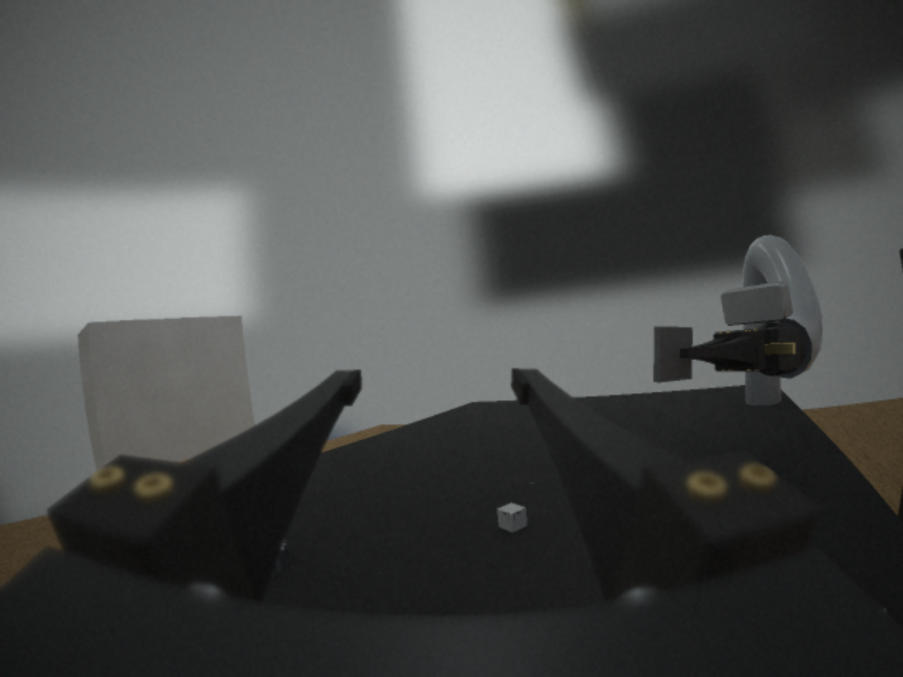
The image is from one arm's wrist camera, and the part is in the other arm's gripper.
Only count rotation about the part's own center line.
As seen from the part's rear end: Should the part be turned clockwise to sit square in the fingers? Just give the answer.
yes
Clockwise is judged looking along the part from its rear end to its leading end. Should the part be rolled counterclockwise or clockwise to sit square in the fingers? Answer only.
clockwise
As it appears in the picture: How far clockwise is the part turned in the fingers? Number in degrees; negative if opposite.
4
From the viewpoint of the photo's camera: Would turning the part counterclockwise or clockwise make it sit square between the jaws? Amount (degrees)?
counterclockwise, 4 degrees
